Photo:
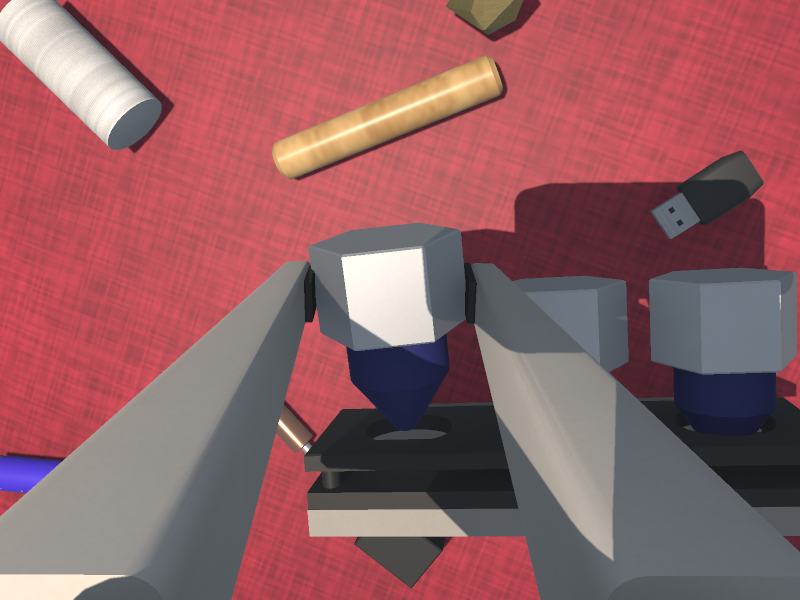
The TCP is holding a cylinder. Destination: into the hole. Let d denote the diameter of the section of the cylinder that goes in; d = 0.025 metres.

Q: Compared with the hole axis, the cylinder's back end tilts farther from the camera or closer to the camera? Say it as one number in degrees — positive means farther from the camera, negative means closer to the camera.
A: -8

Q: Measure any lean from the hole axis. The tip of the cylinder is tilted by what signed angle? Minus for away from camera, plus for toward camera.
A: -8°

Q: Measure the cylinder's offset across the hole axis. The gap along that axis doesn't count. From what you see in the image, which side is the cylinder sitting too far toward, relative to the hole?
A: The left

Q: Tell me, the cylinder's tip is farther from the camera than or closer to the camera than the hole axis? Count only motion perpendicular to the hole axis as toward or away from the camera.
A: closer

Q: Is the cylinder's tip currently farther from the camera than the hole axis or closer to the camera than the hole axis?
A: closer

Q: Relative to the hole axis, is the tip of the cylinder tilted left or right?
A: right

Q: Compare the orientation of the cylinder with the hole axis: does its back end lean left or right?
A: left
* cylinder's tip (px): x=406, y=426
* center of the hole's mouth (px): x=409, y=427
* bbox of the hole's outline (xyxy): [364, 414, 453, 442]
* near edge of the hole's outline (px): x=410, y=442
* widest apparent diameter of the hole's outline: 90 px
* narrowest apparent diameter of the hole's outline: 27 px
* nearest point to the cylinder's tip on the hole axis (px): x=407, y=405
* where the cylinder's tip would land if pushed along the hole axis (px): x=408, y=451
